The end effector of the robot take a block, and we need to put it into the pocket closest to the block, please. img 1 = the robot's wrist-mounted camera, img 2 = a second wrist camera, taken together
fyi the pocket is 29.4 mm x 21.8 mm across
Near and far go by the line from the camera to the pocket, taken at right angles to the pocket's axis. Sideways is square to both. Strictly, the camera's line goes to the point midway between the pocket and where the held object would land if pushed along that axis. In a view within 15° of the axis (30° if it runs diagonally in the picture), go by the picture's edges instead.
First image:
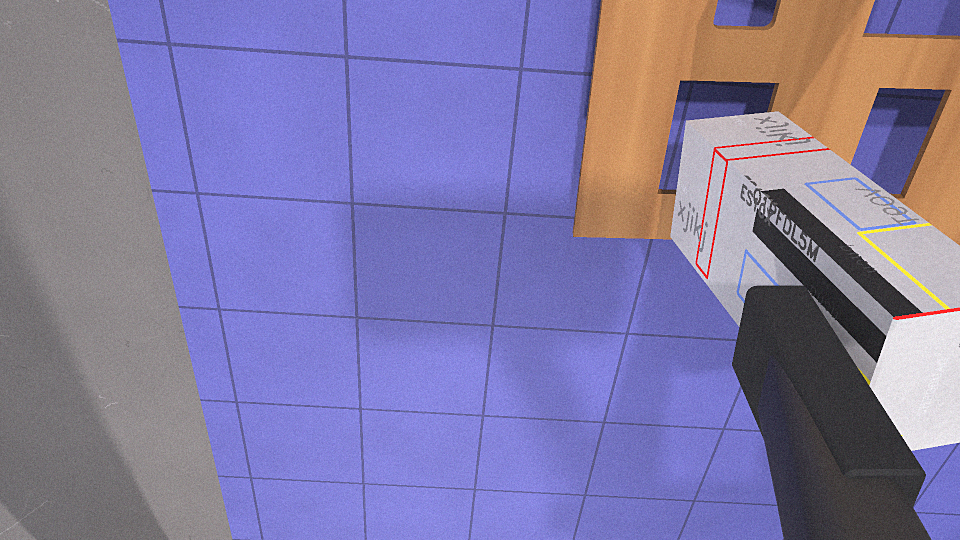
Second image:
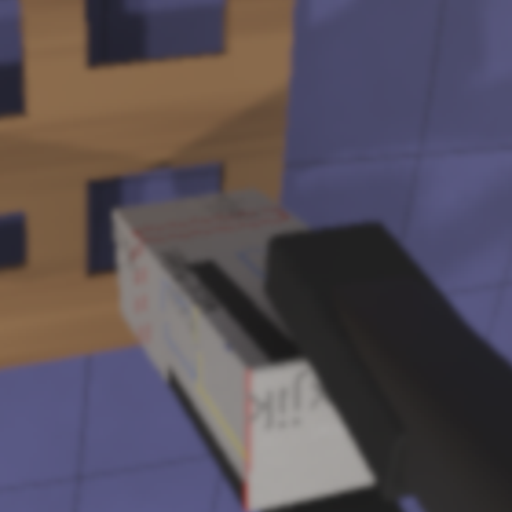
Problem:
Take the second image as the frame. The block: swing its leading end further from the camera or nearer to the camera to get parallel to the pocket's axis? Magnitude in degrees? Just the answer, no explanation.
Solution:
12° nearer
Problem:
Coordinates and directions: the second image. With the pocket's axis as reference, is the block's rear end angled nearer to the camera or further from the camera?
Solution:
Nearer
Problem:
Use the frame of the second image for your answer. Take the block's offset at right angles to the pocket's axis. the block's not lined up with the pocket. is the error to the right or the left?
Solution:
to the right
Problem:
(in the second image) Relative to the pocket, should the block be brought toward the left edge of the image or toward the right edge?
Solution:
It should be brought toward the left edge.
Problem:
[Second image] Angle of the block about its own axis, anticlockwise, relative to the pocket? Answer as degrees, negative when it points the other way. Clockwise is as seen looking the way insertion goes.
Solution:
2
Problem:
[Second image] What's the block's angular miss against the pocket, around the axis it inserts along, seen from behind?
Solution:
2 degrees counterclockwise
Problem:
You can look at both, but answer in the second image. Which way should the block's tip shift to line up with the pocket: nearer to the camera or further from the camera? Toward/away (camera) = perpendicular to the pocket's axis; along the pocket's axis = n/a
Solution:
Nearer
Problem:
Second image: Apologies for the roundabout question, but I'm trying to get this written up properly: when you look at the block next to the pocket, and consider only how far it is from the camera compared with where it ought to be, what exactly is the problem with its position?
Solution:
It's too far from the camera
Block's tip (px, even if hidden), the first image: (721, 175)
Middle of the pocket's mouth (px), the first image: (715, 141)
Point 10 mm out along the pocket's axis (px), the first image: (725, 163)
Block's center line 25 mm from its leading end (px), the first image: (778, 232)
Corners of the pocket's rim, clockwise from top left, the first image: (680, 80), (779, 83), (747, 196), (657, 193)
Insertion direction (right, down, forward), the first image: [0.01, -0.62, 0.79]
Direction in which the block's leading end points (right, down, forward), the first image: [-0.18, -0.54, 0.82]
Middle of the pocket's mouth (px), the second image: (156, 219)
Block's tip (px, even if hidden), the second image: (188, 250)
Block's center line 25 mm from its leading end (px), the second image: (233, 297)
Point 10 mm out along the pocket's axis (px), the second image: (174, 243)
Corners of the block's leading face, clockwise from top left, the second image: (115, 210), (252, 190), (255, 287), (123, 309)
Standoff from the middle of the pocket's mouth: 11.5 mm
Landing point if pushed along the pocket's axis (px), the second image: (166, 222)
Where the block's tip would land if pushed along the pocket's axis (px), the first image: (709, 149)
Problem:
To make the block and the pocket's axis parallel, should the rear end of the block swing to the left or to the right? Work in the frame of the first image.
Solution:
Left
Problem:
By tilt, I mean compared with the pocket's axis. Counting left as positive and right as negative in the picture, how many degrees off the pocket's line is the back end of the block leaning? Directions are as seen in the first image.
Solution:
-12°
